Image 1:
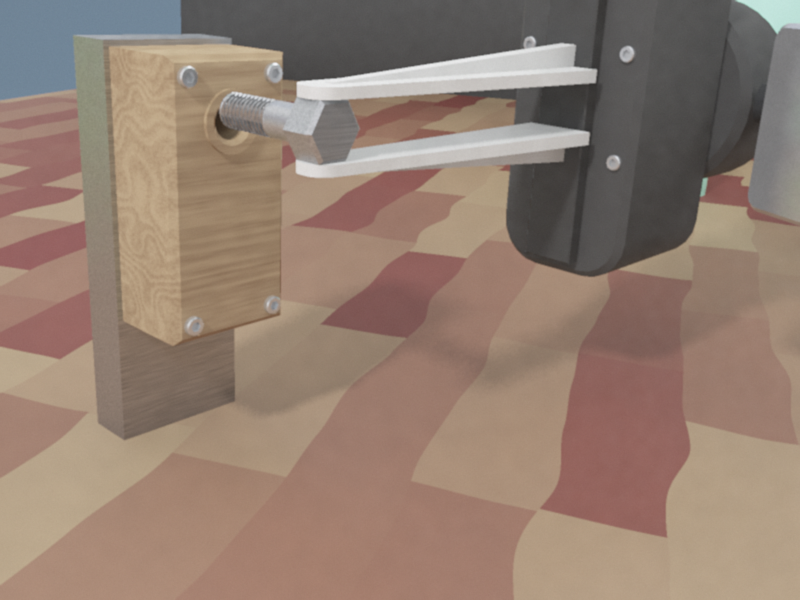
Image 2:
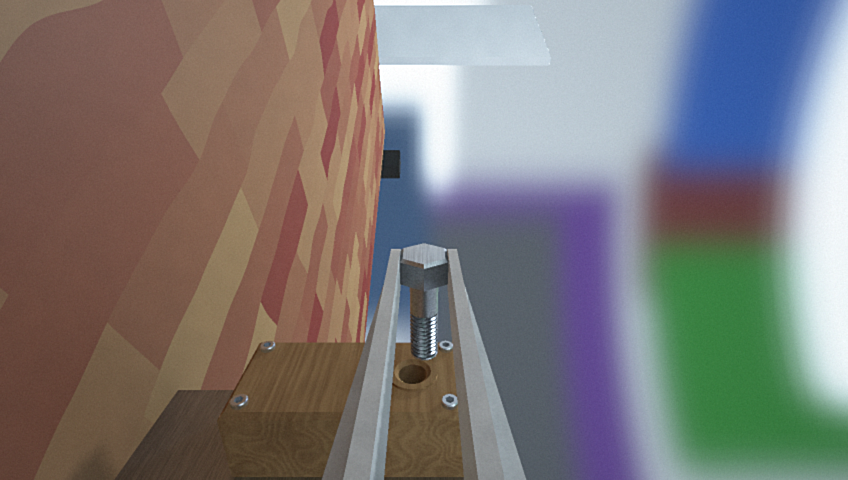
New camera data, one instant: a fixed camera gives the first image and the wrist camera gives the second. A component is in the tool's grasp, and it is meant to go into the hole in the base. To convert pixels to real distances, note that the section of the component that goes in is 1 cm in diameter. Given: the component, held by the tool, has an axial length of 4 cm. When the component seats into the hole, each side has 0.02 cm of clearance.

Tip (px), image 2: (424, 352)

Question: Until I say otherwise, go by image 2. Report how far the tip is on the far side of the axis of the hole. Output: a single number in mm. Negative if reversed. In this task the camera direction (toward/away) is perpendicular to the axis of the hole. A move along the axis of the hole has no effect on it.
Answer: 3.8

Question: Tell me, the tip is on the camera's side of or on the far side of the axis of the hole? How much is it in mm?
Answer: 3.8 mm to the far side
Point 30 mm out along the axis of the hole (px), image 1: (305, 138)
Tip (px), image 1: (233, 110)
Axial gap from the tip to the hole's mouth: 5.2 mm
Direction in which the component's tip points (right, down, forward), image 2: [0.00, 0.91, 0.41]
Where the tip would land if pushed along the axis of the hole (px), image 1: (221, 107)
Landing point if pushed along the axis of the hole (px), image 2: (424, 363)
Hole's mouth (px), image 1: (233, 122)
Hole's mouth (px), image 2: (412, 371)
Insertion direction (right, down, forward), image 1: [-0.73, -0.26, 0.63]
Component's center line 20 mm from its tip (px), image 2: (424, 305)
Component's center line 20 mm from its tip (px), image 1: (281, 120)
